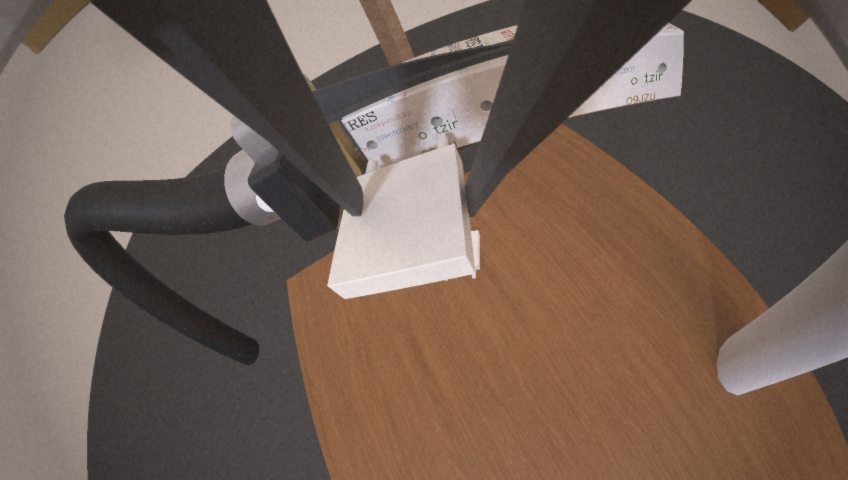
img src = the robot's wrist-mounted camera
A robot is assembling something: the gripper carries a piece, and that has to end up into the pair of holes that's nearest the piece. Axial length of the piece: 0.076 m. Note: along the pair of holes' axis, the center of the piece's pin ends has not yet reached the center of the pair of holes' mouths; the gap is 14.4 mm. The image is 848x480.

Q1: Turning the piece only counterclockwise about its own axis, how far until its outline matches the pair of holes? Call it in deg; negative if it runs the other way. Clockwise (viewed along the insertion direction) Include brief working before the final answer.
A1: Across its leading end, its midline runs from (368, 164) to (447, 137)
Matched to the pair of holes, that would run from (368, 164) to (447, 137)
So it's rolled about 0°
So: 0
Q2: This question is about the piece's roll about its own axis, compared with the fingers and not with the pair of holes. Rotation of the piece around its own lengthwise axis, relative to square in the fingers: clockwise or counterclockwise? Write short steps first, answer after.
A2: Across its leading end, its midline runs from (368, 164) to (447, 137)
Square in the fingers, that would run from (363, 151) to (450, 151)
So it's rolled about 23° counterclockwise
So: counterclockwise
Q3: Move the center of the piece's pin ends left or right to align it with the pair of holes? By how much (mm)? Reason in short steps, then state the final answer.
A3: Leading end at (406, 150), pair of holes at (403, 133)
Gap along the axis ≈ 14.4 mm
Pushed straight in, it lands at (407, 135)
Its miss has a component of 4.5 px right
Scale that way ≈ 1.84 px/mm
Offset = 4.5 / 1.84 = 2.4 mm
So: left, 2.4 mm
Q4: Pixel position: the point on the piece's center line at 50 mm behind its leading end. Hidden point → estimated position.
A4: (400, 225)
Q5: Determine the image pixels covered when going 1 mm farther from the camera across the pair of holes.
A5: 1.5
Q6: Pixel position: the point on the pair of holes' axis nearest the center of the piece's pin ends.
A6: (401, 148)
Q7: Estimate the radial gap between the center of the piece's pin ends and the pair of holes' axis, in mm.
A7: 2.7 mm
